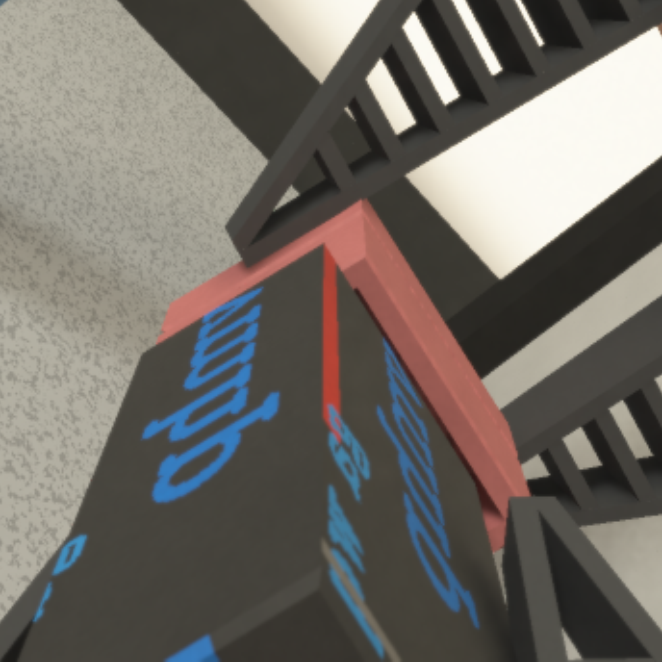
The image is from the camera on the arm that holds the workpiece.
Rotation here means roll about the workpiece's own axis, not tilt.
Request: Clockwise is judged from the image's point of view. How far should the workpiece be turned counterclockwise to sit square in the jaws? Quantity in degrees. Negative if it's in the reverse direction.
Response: -31.5

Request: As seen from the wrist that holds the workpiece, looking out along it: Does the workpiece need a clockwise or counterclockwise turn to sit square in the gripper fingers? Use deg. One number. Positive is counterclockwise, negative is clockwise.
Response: -31.5
